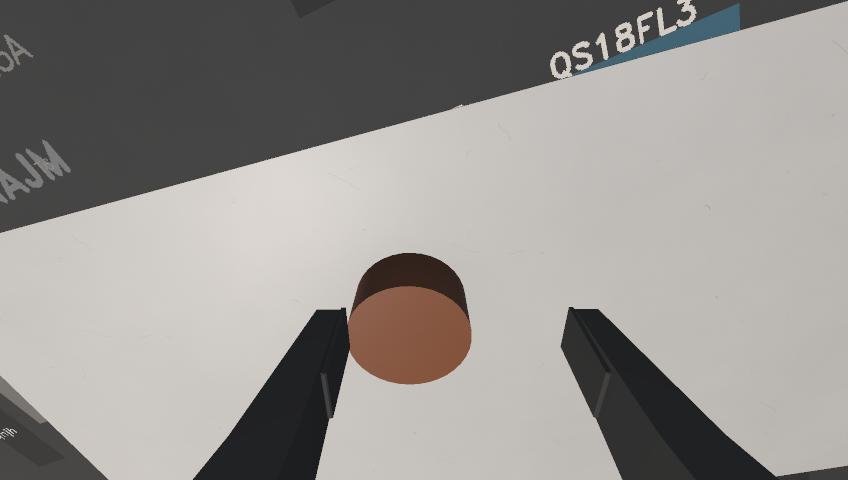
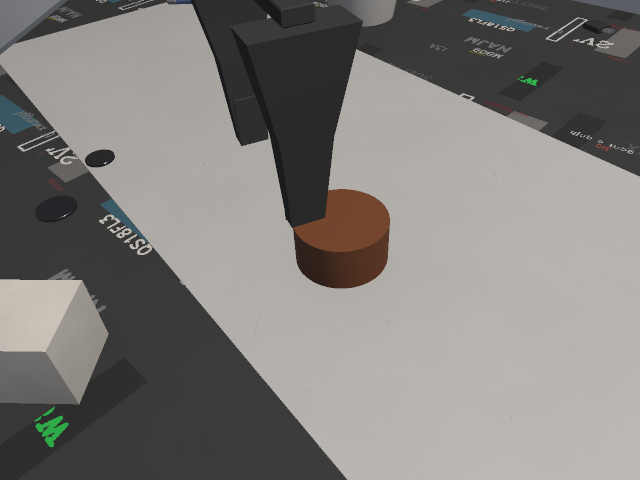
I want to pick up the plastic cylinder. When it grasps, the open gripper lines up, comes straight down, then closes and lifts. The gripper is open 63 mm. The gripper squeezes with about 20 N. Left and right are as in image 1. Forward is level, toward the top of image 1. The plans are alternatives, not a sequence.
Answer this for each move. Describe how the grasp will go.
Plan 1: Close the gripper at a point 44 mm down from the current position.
A finger catches its edge, and pushes it aside.
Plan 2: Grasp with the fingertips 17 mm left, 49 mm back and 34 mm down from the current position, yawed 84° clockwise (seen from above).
A finger hits the plastic cylinder on the way in.
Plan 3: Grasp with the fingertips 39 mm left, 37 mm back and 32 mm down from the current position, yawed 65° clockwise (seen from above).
It slips out as the fingers close.
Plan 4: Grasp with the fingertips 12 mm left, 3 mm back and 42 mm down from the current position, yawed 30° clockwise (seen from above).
It slips out as the fingers close.
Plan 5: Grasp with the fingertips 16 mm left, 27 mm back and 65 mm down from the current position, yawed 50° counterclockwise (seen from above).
A finger hits the table on the way in.
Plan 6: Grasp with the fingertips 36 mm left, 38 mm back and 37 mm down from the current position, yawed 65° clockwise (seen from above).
It slips out as the fingers close.
